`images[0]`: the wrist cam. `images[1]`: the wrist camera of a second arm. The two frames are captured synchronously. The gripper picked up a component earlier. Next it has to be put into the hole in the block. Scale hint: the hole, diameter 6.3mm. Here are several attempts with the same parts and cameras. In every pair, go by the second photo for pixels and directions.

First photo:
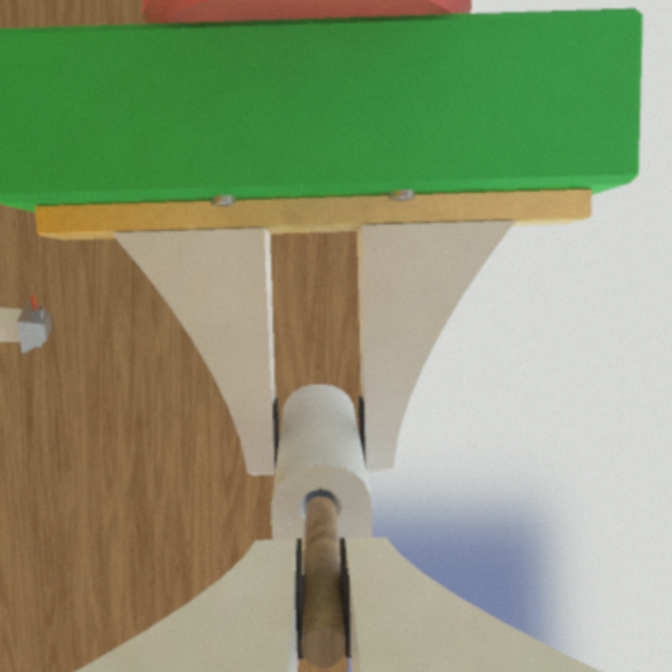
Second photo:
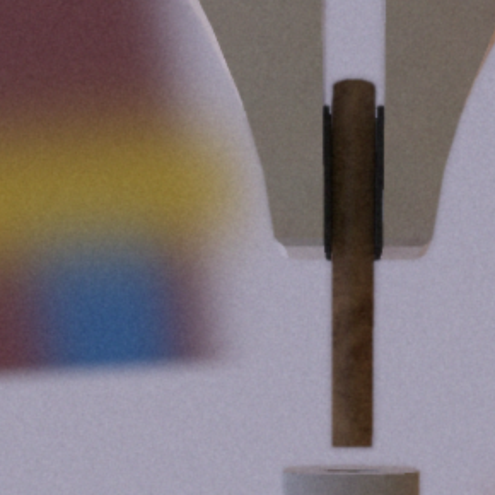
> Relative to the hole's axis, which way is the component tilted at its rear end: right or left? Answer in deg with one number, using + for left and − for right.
0

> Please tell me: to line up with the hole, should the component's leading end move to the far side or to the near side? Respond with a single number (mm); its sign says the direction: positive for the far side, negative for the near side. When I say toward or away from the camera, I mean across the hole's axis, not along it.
0.5

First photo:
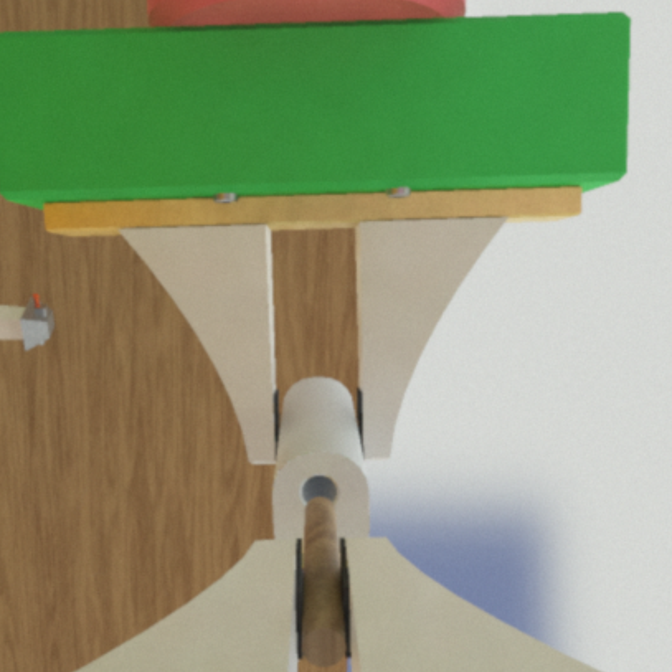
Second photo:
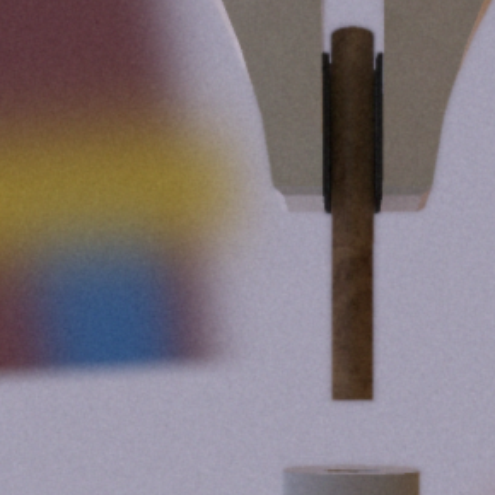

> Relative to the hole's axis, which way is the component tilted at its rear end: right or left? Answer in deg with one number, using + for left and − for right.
0

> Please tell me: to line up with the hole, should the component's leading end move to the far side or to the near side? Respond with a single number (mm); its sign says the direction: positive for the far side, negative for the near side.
0.0
